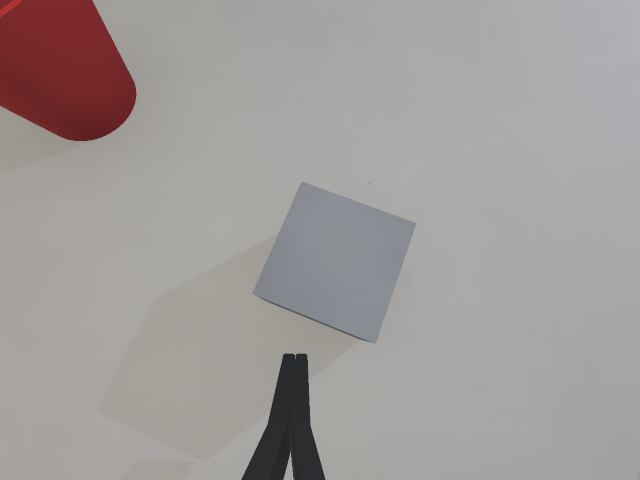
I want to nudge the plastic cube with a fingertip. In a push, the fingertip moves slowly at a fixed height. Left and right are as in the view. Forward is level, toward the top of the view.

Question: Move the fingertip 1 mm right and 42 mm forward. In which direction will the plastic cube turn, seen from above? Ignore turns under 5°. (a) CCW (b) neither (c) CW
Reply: c
